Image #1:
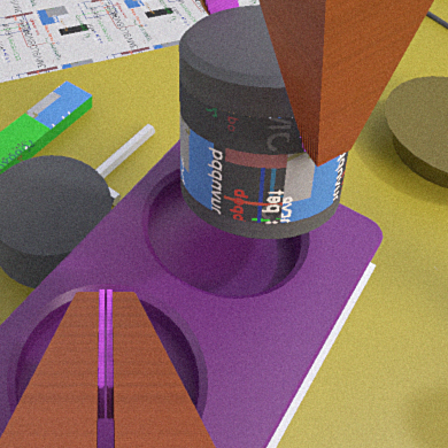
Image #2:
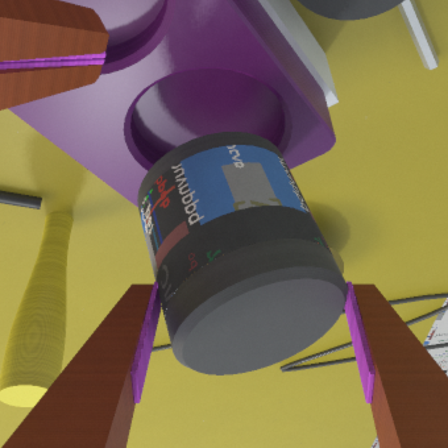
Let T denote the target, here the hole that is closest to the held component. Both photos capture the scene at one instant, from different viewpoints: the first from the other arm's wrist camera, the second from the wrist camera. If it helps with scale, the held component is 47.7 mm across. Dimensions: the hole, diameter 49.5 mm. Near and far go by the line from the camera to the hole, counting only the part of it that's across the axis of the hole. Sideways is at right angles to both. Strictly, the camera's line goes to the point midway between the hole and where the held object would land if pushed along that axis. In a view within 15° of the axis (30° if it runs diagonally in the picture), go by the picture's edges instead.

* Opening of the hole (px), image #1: (224, 223)
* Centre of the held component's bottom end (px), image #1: (258, 190)
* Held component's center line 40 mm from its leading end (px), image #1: (266, 76)
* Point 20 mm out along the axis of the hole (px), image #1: (234, 184)
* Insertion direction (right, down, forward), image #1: [-0.01, 0.69, 0.73]
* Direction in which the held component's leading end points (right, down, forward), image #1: [0.08, 0.82, 0.56]
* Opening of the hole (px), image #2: (209, 133)
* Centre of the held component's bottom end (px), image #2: (212, 184)
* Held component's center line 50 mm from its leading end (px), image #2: (263, 323)
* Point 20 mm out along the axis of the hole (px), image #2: (211, 181)
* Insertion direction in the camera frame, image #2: [-0.08, -0.71, 0.70]
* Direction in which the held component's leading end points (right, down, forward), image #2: [-0.31, -0.67, 0.67]
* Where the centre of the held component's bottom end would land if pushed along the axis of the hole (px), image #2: (210, 154)
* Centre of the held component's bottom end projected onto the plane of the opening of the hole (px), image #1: (250, 215)
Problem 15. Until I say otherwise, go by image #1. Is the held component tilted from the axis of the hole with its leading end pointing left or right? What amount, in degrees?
Right, 9°
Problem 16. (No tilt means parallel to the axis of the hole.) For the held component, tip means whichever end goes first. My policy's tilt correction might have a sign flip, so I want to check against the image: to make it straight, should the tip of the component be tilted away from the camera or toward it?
The tip should be tilted away from the camera.
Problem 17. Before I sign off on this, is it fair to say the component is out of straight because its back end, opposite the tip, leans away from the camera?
Yes
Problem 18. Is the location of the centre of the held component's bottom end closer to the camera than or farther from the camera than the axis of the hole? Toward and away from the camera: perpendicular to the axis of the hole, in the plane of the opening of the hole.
Farther
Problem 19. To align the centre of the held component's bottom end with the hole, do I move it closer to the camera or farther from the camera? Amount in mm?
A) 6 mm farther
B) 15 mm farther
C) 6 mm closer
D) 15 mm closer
C
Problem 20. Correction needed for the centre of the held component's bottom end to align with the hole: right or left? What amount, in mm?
Left, 7 mm
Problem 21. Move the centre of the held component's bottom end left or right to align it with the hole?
Left
